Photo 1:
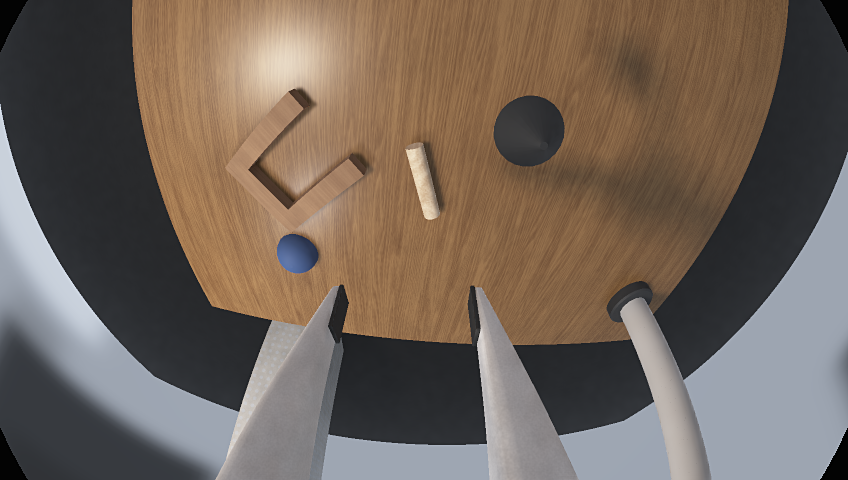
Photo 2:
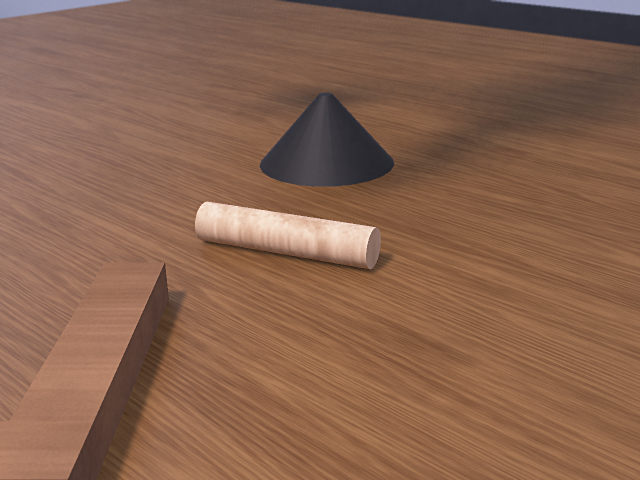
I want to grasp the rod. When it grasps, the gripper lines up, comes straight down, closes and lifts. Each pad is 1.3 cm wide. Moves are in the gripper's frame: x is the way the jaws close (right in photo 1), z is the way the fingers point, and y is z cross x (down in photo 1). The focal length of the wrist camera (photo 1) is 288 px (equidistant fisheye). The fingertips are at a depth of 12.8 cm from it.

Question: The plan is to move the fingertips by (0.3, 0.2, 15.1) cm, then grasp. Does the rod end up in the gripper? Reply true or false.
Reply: false
